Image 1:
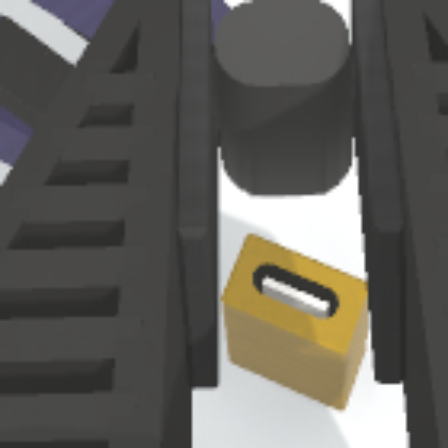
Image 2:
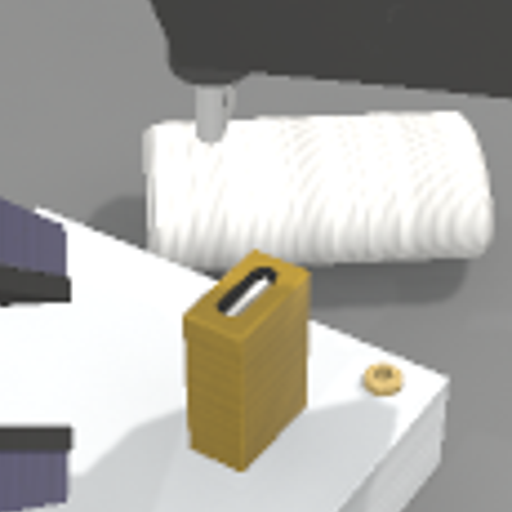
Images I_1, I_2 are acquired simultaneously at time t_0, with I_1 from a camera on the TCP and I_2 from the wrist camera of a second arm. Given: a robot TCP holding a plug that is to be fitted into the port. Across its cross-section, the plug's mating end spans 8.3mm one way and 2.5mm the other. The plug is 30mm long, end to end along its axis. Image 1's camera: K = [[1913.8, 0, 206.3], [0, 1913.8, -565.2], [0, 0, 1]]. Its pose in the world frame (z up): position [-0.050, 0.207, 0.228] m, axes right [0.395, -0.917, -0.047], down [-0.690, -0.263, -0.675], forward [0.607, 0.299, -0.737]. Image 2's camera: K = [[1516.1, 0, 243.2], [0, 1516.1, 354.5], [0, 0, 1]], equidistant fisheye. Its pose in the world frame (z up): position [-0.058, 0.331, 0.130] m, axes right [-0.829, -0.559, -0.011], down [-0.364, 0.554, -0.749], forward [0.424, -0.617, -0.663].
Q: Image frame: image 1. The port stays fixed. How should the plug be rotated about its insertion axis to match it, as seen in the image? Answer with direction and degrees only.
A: clockwise 24 degrees

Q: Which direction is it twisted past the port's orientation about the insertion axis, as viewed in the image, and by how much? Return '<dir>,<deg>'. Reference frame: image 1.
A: counterclockwise,24

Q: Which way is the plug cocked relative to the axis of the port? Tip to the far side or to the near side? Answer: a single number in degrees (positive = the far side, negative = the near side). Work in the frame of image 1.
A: +1

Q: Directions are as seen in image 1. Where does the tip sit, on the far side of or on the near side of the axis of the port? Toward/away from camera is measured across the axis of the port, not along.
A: far side

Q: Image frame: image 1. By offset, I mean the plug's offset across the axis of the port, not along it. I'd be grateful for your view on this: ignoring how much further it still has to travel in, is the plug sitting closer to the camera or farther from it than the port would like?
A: farther
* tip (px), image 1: (288, 183)
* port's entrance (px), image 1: (295, 290)
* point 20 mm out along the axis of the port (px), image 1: (292, 213)
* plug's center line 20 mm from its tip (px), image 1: (284, 93)
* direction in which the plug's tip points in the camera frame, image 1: [0.05, 0.66, 0.75]
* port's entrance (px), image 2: (247, 290)
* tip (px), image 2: (216, 120)
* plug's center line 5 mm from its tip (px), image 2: (215, 74)
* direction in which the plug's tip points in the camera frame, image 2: [0.00, 0.75, 0.67]
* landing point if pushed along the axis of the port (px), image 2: (220, 289)
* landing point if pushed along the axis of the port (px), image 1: (291, 262)
